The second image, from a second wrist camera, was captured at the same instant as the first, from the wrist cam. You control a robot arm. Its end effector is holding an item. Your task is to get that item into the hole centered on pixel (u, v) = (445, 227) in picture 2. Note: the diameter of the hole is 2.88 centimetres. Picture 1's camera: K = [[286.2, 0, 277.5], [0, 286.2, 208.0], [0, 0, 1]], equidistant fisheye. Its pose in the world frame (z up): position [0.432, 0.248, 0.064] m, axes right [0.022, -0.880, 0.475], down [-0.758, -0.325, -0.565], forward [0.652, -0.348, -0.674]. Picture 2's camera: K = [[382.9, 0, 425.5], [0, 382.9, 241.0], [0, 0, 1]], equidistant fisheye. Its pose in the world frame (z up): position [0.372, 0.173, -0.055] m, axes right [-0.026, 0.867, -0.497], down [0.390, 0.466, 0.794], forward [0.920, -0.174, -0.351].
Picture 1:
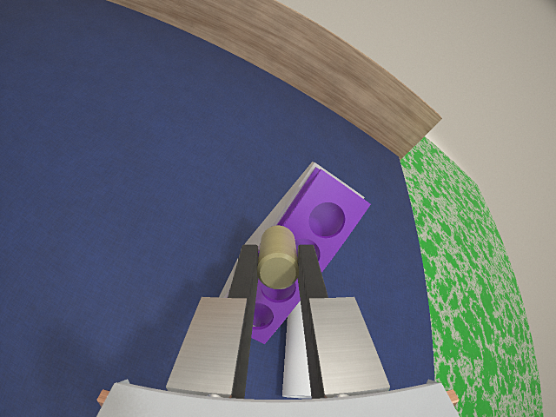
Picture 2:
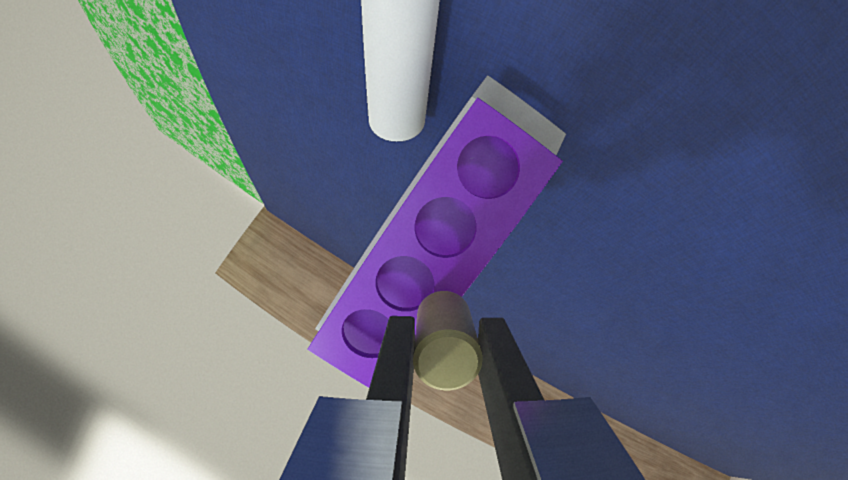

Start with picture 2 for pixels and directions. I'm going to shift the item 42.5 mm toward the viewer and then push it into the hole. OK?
No. Swing the item's tail end 2 degrees to the left and 4 degrees away from the viewer, pivoting on its leading end. Then make that move, and guide it straight in.
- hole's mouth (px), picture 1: (278, 288)
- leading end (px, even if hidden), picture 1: (277, 240)
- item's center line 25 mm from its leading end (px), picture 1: (277, 254)
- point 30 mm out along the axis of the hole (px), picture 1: (280, 307)
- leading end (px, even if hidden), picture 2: (443, 314)
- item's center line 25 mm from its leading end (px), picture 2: (445, 335)
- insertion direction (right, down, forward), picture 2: [0.05, -0.24, 0.97]
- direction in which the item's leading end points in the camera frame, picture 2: [0.01, -0.17, 0.99]
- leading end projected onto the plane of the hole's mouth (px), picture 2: (443, 312)
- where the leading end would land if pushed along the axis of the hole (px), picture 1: (277, 239)

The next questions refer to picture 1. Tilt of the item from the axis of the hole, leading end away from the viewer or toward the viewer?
toward

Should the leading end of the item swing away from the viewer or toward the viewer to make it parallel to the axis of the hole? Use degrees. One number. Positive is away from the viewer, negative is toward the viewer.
4
